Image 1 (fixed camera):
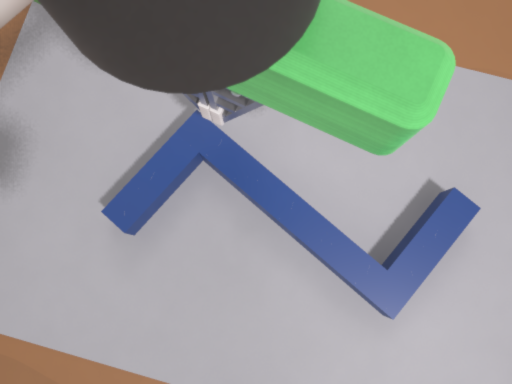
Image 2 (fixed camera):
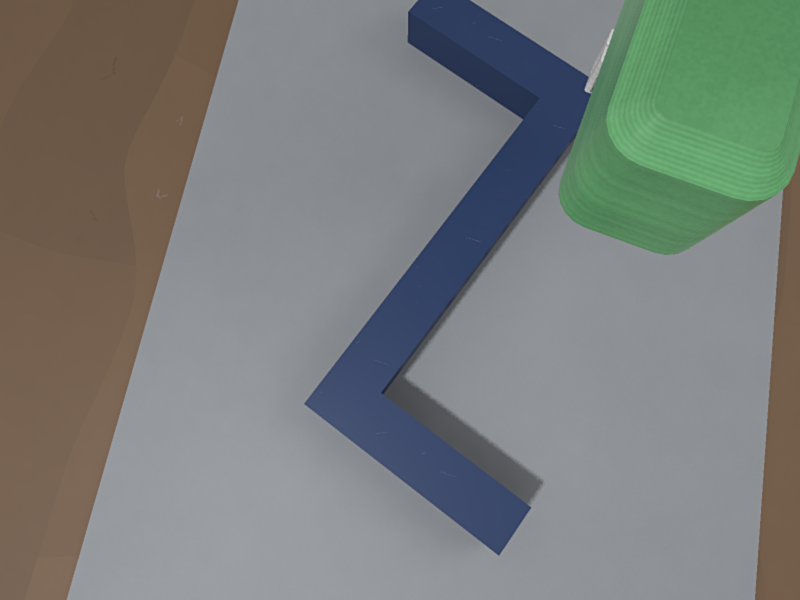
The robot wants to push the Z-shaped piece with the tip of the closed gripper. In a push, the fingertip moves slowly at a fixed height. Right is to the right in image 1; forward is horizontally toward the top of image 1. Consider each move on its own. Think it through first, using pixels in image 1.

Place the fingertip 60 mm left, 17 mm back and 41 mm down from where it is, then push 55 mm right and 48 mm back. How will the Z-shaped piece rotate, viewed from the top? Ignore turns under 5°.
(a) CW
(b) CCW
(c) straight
Center of mass: (289, 212)
Path: (122, 159) to (215, 242)
Looking along the push, its line passes 40 mm right of the center of mass.
Pushing on the right turns it counterclockwise.
Answer: b

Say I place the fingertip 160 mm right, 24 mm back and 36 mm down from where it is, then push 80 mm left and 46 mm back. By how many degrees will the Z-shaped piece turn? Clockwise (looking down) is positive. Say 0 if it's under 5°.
Center of mass: (289, 212)
Path: (509, 169) to (371, 251)
Looking along the push, its line passes 41 mm left of the center of mass.
Pushing on the left turns it clockwise.
Answer: 16
